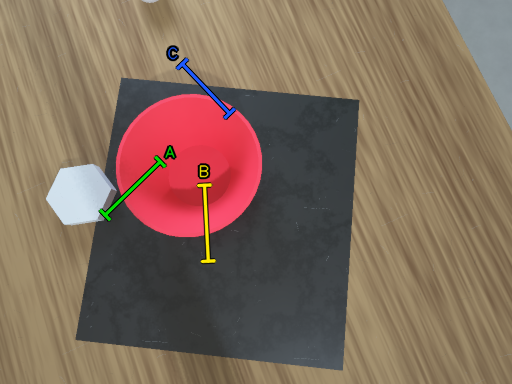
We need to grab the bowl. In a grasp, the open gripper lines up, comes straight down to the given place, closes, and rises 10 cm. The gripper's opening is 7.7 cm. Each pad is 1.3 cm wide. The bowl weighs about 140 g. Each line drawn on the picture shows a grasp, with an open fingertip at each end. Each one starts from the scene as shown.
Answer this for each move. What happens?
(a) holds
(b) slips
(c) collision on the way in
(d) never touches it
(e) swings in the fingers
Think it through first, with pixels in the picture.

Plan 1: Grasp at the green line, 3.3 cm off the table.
Open fingertips: (105, 215) and (160, 161)
Way in: clear.
The fingers overlap it by 2.8 cm from their tips.
Width at the pads: 2.4 cm
Once gripped, the pads press on it about 20° from head-on.
Weight: about 140 g
Center of mass: (195, 170), 6.0 cm horizontally from the middle of where it's gripped
That's more twist than the pads can resist.
Answer: e

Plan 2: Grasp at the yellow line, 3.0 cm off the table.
Open fingertips: (204, 185) and (208, 261)
Way in: clear.
The fingers overlap it by 3.0 cm from their tips.
Width at the pads: 2.1 cm
Once gripped, the pads press on it about 20° from head-on.
Weight: about 140 g
Center of mass: (195, 170), 6.0 cm horizontally from the middle of where it's gripped
That's more twist than the pads can resist.
Answer: e
